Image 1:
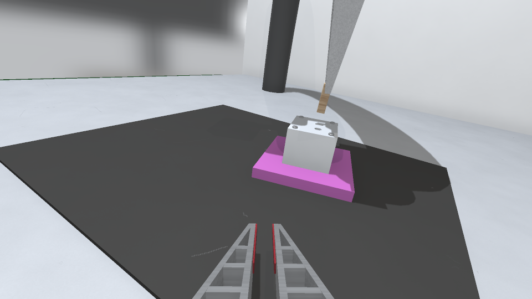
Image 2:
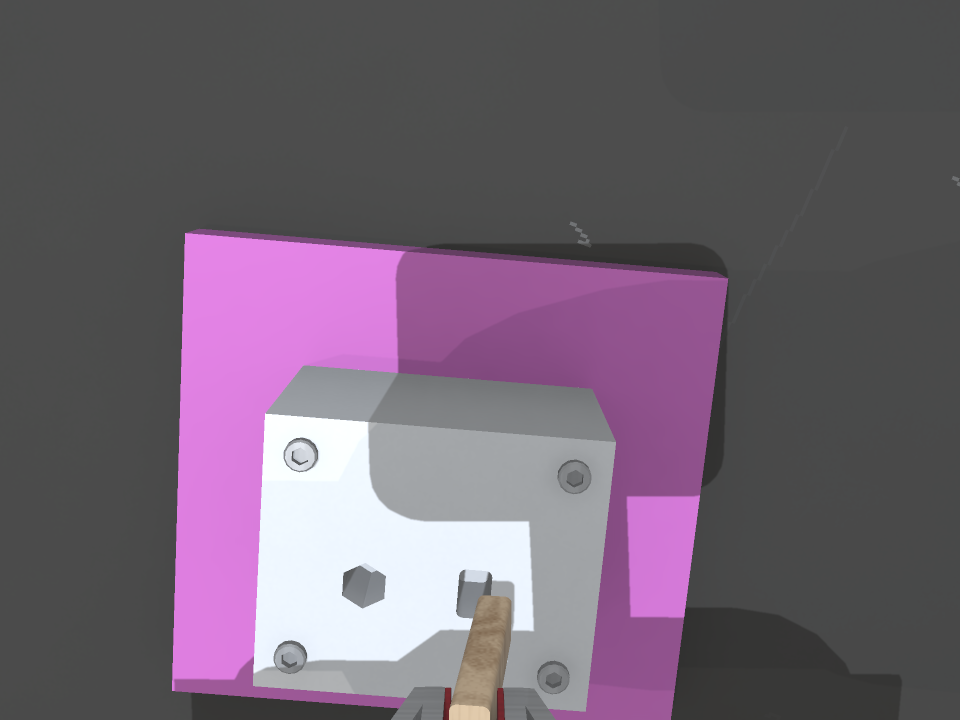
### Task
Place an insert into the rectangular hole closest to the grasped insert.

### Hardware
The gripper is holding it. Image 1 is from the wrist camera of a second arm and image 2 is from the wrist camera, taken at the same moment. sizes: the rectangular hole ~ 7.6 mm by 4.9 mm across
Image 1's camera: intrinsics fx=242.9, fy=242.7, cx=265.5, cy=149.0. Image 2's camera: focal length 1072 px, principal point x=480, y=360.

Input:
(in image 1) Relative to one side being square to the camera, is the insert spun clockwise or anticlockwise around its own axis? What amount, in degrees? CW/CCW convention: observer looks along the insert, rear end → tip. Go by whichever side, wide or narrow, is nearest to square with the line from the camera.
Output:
Can't tell exactly from this view: probably between 42° clockwise and 17° anticlockwise. I'd look again from closer, or from another side.
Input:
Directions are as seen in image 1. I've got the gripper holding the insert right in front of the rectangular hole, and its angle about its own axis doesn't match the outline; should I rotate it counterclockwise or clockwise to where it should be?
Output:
Rotate it 4° clockwise.
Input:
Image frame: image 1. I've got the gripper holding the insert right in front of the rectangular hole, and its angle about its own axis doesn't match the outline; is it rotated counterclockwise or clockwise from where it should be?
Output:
It's rotated 4° counterclockwise from where it should be.
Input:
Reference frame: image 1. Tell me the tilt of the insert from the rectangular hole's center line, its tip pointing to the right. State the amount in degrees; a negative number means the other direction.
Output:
-3
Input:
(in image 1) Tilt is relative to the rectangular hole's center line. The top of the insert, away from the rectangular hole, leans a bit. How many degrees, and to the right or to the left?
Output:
3° to the right
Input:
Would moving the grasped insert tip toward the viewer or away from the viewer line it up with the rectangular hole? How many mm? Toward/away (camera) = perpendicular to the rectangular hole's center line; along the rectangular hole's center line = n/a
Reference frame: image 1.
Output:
toward, 2.8 mm
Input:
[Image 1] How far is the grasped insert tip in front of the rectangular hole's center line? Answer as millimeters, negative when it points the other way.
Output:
-2.8
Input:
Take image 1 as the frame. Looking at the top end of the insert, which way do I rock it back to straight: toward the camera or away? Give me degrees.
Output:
Away from the camera, 7°
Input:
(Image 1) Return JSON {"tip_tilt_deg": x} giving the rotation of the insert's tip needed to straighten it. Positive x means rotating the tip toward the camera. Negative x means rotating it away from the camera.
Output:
{"tip_tilt_deg": 7}
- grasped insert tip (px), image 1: x=320, y=112
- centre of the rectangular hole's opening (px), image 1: x=319, y=124
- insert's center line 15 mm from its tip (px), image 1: x=324, y=97
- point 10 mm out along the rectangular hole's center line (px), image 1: x=321, y=114
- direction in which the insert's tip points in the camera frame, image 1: [-0.14, 0.86, 0.50]
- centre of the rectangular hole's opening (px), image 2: x=474, y=594
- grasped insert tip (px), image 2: x=494, y=620
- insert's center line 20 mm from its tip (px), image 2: x=477, y=699
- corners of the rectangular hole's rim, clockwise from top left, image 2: x=459, y=569, x=492, y=571, x=488, y=619, x=455, y=617
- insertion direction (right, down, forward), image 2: [0.00, -0.20, 0.98]
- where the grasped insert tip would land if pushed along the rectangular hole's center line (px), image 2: x=493, y=587
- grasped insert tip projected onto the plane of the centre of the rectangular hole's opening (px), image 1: x=318, y=123
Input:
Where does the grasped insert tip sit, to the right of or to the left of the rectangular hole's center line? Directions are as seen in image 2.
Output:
right
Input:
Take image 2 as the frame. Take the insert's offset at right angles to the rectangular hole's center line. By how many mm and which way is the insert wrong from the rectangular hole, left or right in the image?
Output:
2.9 mm right
